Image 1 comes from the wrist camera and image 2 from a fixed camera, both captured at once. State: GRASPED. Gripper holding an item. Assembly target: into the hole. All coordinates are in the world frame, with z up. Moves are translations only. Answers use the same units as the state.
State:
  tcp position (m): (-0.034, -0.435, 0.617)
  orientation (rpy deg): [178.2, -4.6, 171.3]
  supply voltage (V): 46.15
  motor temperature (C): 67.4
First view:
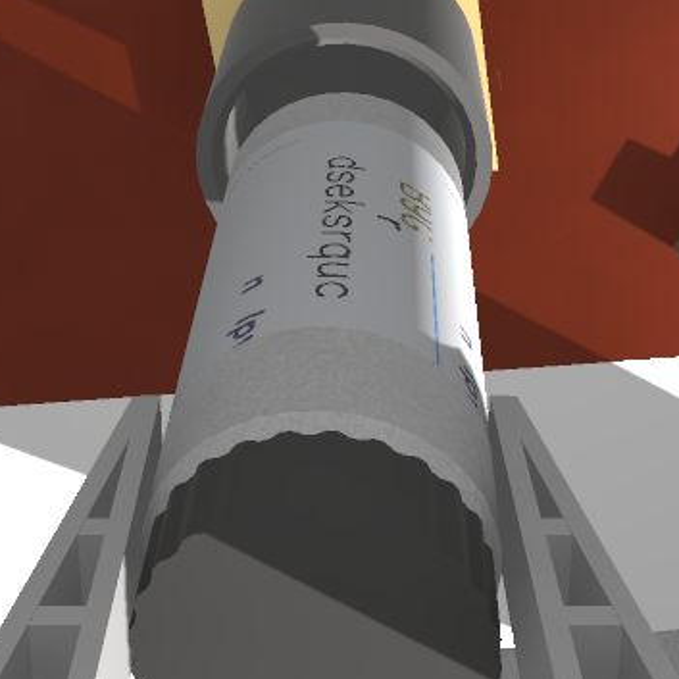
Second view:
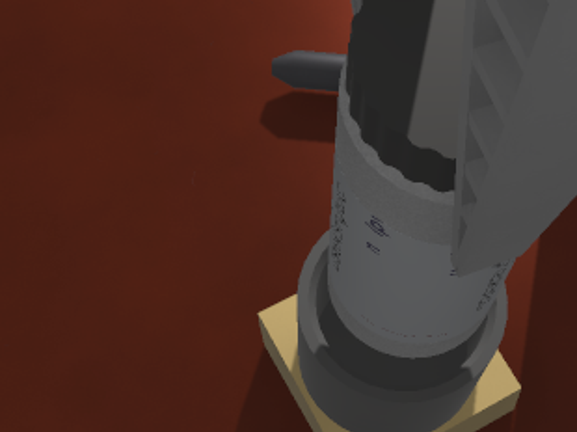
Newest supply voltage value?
46.15 V
